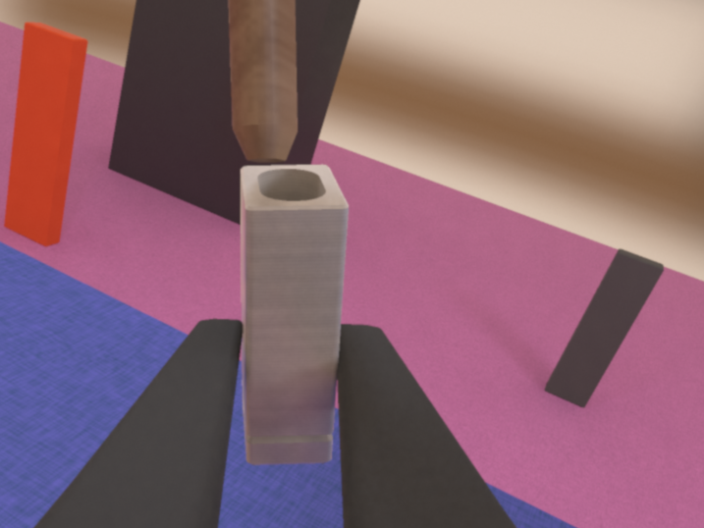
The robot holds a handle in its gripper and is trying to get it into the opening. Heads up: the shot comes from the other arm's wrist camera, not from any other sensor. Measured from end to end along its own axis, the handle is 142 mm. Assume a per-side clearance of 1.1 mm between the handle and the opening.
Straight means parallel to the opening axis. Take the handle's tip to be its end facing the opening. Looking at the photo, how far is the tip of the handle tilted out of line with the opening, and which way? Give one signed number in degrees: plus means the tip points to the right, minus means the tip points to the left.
2°
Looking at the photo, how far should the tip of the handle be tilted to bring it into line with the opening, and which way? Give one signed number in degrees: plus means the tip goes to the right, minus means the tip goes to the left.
-2°
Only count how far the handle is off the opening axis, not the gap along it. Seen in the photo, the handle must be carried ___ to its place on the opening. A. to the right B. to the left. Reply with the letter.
A
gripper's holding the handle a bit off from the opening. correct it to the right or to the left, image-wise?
to the right
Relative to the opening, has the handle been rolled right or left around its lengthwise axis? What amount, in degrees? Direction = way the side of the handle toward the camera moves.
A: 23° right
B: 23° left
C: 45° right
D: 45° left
B
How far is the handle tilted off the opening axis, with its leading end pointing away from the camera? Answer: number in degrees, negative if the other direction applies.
-20
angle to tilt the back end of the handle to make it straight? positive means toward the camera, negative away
+20°
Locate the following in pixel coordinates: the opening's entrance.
x=290, y=183
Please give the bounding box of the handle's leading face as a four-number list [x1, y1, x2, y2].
[247, 158, 285, 162]
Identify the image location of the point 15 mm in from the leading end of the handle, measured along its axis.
x=263, y=44
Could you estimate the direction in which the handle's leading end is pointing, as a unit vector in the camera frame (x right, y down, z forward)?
[0.03, 0.99, 0.16]
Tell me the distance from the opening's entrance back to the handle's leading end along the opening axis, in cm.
0.35 cm
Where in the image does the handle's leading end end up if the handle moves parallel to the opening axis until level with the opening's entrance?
x=266, y=185
